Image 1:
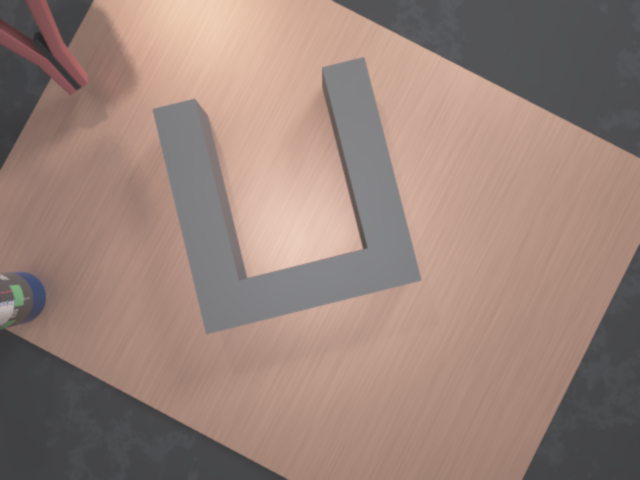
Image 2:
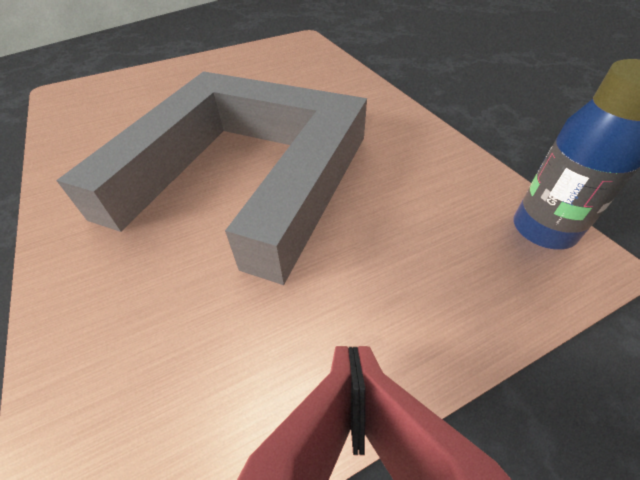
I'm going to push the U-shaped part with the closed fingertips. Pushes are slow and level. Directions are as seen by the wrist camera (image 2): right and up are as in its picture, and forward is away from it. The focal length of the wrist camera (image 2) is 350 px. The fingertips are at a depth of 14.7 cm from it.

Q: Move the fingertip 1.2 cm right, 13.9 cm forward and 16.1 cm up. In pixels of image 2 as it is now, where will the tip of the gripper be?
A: (351, 110)

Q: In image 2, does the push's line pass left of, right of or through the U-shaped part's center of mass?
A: Right of it

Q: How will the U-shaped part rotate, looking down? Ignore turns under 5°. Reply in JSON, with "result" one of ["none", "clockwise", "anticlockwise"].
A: {"result": "anticlockwise"}
